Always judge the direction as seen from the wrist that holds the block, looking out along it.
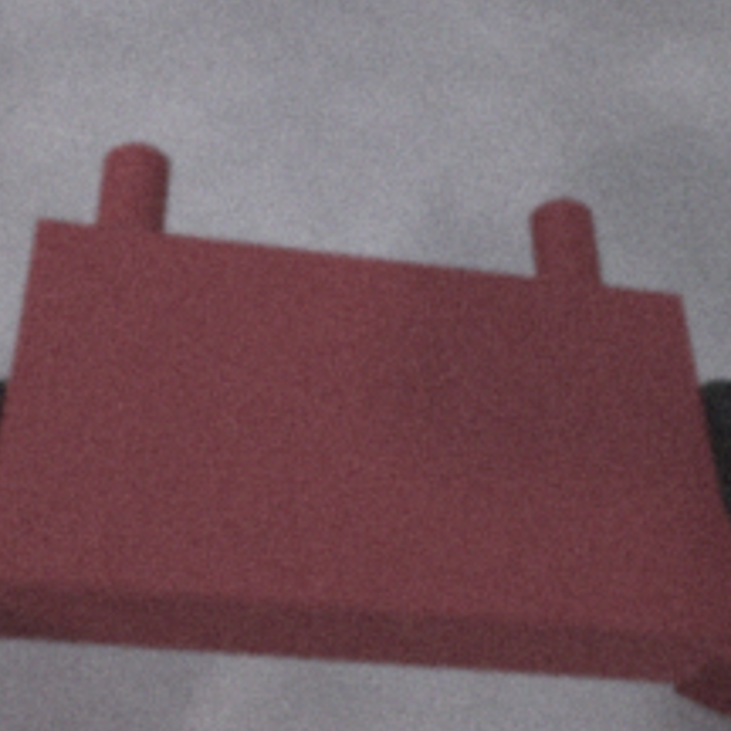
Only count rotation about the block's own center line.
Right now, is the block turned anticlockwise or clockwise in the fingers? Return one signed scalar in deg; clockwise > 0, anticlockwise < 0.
12
